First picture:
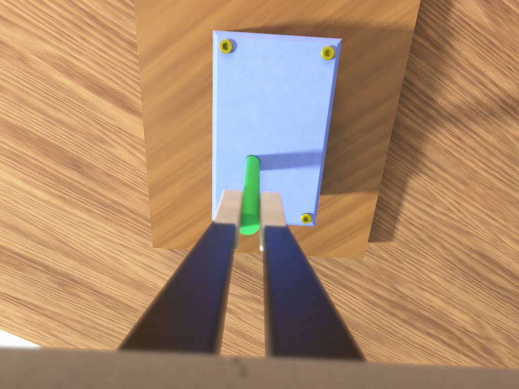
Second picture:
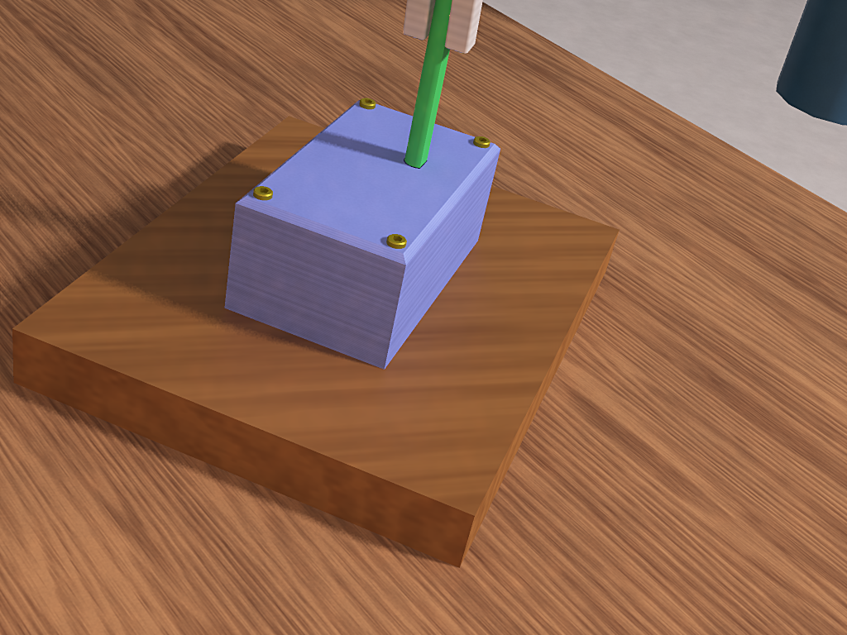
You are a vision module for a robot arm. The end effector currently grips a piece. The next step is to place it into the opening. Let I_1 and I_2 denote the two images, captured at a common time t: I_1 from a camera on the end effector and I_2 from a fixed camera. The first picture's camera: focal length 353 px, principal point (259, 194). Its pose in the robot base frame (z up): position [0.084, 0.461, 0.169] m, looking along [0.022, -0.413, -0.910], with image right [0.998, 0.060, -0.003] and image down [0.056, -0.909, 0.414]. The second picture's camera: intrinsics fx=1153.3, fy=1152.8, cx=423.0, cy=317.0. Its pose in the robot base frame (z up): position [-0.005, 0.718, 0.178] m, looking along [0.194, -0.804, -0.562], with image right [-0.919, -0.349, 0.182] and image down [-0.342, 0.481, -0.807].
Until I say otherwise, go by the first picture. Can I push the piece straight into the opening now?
Yes. It's lined up and straight, so guide it straight in.
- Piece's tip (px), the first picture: (251, 163)
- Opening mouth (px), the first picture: (251, 163)
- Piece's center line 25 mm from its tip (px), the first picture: (250, 184)
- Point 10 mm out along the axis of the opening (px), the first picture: (251, 171)
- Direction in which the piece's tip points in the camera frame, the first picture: [0.00, -0.41, 0.91]
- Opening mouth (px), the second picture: (416, 162)
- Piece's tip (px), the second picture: (416, 161)
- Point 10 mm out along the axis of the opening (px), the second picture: (422, 133)
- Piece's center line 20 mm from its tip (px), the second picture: (428, 103)
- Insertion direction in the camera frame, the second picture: [-0.18, 0.81, 0.56]
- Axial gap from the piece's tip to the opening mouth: 0 mm
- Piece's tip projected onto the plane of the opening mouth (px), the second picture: (416, 162)
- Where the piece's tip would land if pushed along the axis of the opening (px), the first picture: (251, 163)
